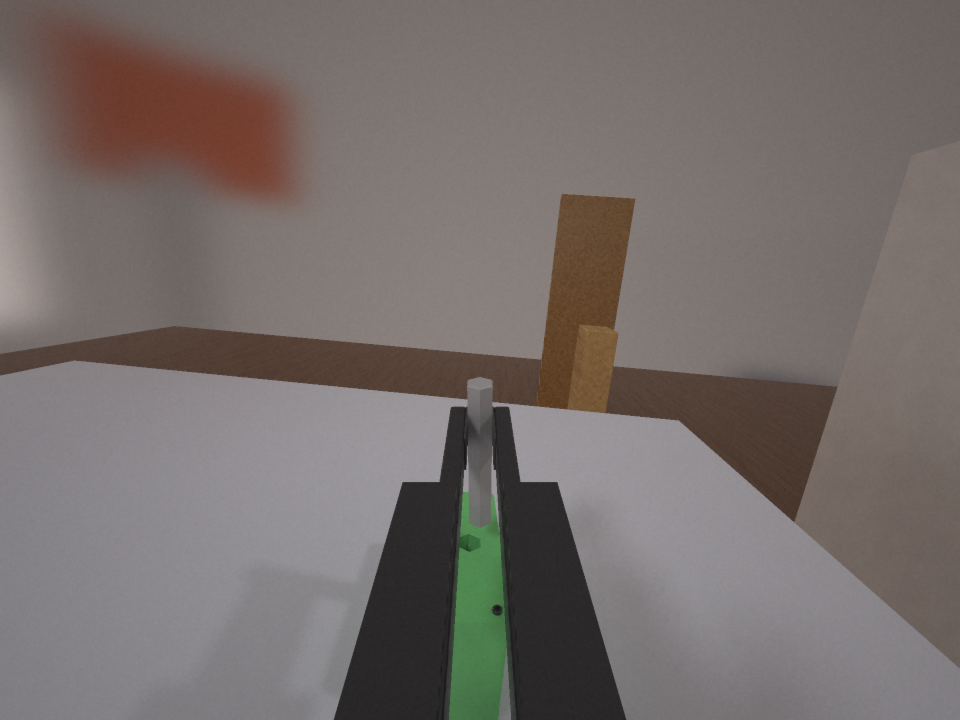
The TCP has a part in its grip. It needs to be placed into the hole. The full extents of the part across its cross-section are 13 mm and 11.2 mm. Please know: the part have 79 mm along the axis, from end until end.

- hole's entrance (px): (469, 542)
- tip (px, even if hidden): (480, 519)
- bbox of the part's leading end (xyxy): [470, 511, 489, 527]
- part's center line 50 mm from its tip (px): (480, 438)
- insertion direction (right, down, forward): [-0.08, 0.97, 0.24]
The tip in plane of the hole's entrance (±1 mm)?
no
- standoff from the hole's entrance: 15 mm
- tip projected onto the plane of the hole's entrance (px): (477, 544)
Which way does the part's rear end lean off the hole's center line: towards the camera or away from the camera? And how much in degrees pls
towards, 7.9 degrees
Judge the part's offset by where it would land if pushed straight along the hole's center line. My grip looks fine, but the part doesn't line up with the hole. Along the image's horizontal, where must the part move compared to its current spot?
To the left of it.
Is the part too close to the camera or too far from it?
Too close
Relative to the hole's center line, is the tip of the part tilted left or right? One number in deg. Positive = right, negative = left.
3.9
